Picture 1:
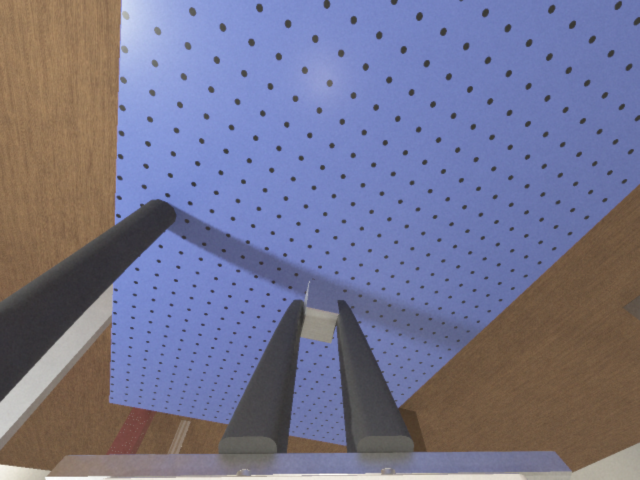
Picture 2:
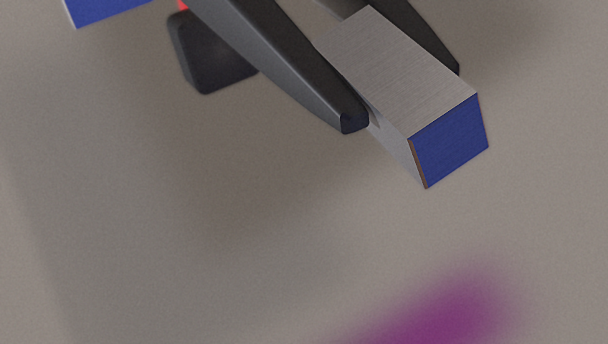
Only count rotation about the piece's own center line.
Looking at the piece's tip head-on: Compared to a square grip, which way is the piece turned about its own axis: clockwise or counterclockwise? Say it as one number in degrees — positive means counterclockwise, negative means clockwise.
13
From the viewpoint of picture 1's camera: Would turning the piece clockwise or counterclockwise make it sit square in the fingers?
Counterclockwise
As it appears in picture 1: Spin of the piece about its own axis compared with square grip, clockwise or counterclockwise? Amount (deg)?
13° clockwise
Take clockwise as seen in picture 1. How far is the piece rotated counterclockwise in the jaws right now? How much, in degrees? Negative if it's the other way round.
-13
